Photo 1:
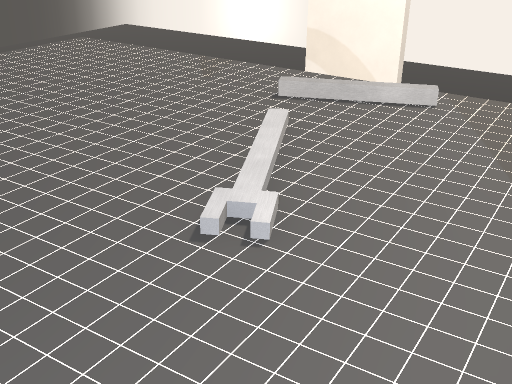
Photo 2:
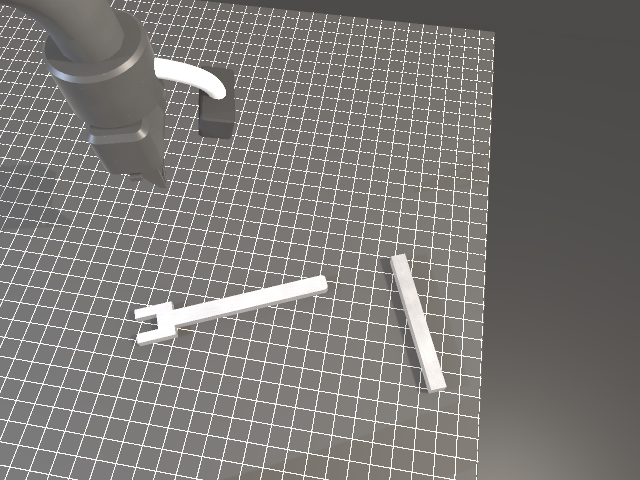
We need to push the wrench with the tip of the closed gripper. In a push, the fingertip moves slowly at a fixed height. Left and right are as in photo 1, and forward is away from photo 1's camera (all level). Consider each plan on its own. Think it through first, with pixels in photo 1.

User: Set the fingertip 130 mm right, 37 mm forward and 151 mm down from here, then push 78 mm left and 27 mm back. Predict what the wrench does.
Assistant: Center of mass: (259, 163)
Path: (327, 149) to (223, 160)
Looking along the push, its line passes 10 mm right of the center of mass.
Pushing on the right turns it counterclockwise.
Answer: It slides, and turns counterclockwise by about 20° (seen from above).

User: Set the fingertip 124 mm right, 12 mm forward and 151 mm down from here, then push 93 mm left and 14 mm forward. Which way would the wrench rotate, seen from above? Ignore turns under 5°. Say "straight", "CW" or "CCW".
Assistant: Center of mass: (259, 163)
Path: (323, 162) to (197, 153)
Looking along the push, its line passes 10 mm right of the center of mass.
Pushing on the right turns it counterclockwise.
Answer: CCW

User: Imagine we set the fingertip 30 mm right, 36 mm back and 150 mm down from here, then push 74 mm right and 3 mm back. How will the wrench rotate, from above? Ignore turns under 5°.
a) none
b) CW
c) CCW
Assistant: Center of mass: (259, 163)
Path: (186, 186) to (299, 189)
Looking along the push, its line passes 47 mm right of the center of mass.
Pushing on the right turns it counterclockwise.
Answer: c

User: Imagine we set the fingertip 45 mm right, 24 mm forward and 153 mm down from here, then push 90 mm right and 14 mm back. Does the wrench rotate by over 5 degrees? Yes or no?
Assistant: Center of mass: (259, 163)
Path: (215, 157) to (337, 165)
Looking along the push, its line passes 10 mm left of the center of mass.
Pushing on the left turns it clockwise.
Answer: Yes
